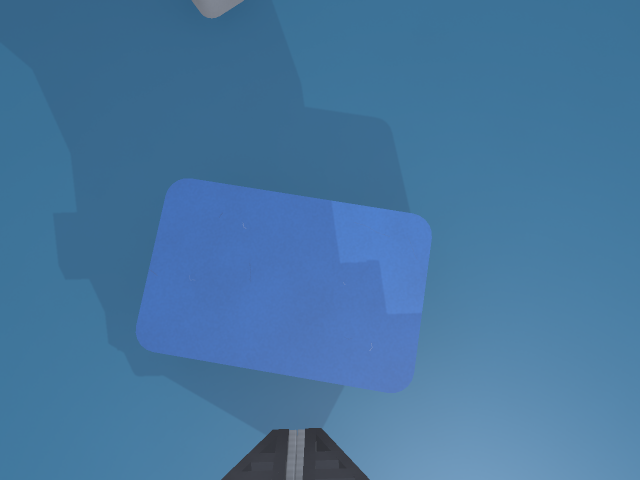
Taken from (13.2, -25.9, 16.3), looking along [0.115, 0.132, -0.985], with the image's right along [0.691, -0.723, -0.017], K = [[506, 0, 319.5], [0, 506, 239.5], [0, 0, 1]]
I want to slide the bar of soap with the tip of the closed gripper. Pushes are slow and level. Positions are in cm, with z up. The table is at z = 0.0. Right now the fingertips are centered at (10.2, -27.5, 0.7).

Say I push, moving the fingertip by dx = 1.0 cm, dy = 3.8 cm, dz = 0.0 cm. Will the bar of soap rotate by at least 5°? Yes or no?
Yes

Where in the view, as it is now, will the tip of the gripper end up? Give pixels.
(232, 329)

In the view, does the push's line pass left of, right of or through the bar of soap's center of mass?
Left of it
